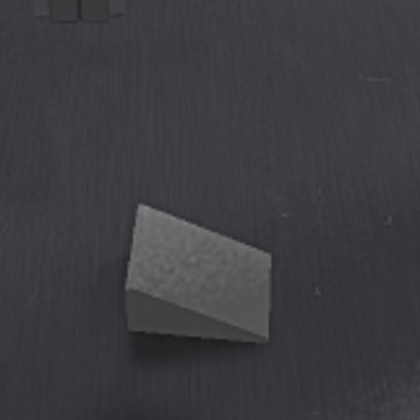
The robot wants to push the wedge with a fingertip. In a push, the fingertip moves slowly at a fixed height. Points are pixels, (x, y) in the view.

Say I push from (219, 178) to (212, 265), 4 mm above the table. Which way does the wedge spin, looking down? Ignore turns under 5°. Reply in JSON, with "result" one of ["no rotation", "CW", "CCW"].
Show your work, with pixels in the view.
In the view, it goes mostly down.
The center of mass is at (184, 278). Projected to the push's height, it's at (183, 284).
The push's line passes right of the center of mass.
Pushing down, right of the center of mass, turns it clockwise.
Answer: {"result": "CW"}
